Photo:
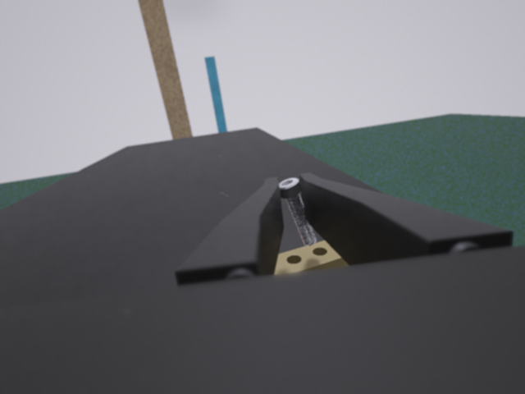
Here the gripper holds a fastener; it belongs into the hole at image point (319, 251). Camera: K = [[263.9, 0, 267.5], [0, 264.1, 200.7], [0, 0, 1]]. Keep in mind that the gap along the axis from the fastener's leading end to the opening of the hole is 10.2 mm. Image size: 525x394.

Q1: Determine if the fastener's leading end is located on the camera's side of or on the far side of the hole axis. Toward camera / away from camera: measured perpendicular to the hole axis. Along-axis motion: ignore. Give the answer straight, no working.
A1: camera's side
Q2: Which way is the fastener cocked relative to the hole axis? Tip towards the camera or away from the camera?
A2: away
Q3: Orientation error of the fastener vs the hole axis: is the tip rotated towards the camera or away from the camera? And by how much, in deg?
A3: 3° away
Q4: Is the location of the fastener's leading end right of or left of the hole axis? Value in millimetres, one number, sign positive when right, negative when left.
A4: -5.4
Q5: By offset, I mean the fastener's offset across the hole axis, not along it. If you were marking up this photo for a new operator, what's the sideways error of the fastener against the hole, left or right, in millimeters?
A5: Left, 5.4 mm
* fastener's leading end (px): (310, 242)
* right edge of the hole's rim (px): (327, 251)
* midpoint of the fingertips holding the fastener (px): (290, 195)
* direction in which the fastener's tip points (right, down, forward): [0.37, 0.86, 0.37]
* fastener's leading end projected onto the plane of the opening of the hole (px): (311, 256)
